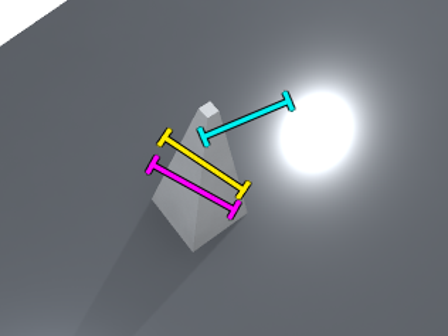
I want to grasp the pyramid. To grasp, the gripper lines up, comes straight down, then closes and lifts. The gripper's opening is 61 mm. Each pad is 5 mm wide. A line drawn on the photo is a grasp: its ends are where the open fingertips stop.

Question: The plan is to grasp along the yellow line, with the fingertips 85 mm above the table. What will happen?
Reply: It's held firmly, and lifts cleanly.
